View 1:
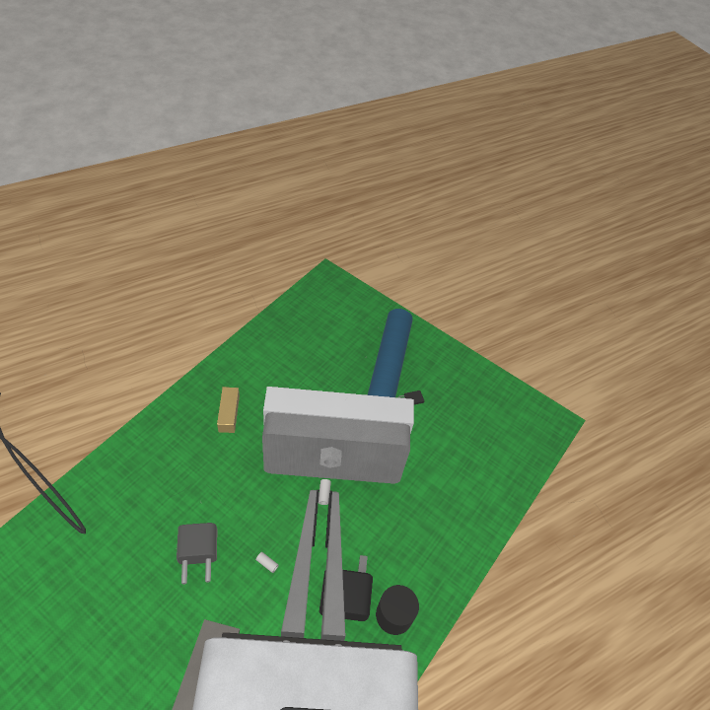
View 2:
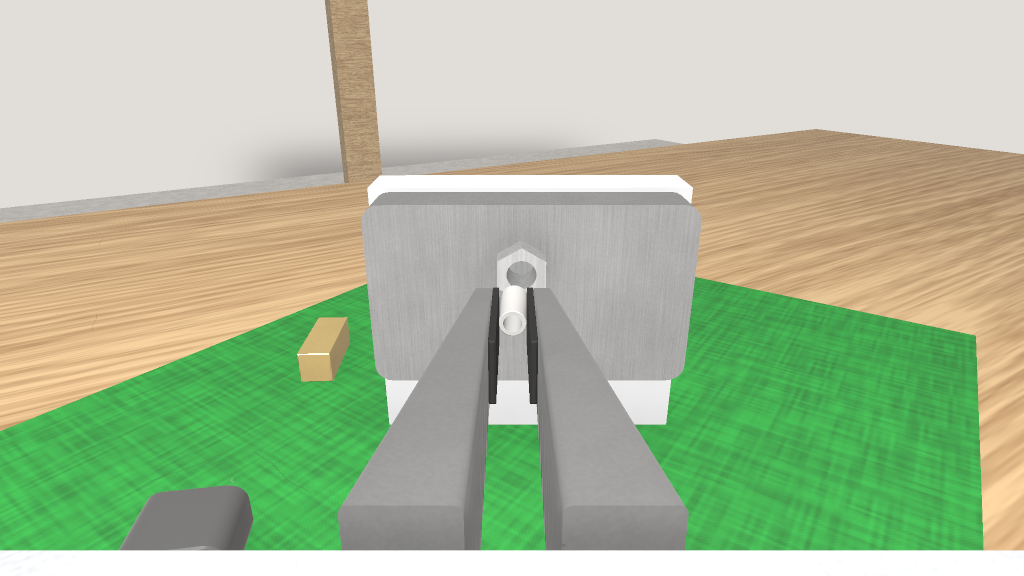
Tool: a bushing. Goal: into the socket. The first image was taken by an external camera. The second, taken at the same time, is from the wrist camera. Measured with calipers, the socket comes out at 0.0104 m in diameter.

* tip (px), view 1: [325, 481]
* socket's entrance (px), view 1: [330, 462]
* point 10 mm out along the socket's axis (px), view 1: [329, 473]
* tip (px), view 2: [514, 297]
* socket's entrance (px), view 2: [521, 275]
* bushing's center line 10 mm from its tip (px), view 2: [513, 311]
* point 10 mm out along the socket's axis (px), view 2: [521, 286]
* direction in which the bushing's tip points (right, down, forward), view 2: [0.03, -0.41, 0.91]
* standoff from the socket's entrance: 16 mm
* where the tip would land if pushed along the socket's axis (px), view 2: [514, 278]
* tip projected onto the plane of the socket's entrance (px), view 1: [327, 462]
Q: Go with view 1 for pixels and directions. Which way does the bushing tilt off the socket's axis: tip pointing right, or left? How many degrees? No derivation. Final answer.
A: 2° right
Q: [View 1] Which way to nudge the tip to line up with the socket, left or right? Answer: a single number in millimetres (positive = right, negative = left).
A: 2
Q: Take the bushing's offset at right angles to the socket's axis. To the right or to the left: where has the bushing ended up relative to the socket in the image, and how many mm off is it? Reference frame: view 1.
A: To the left, 2 mm
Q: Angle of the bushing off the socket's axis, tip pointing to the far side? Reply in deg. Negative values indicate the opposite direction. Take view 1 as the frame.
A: -2
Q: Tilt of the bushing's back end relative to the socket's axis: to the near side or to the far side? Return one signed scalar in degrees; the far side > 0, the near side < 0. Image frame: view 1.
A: 2
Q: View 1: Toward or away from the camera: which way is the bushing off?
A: Away from the camera
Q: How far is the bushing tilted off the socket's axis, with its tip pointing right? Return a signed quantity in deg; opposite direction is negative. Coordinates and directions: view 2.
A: 2
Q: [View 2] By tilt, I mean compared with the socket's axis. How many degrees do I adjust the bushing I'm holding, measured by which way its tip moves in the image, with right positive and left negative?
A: -2°
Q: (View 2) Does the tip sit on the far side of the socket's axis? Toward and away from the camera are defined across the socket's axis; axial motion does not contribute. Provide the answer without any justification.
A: yes
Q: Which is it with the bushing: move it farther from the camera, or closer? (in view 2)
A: Move it closer to the camera, 1 mm.
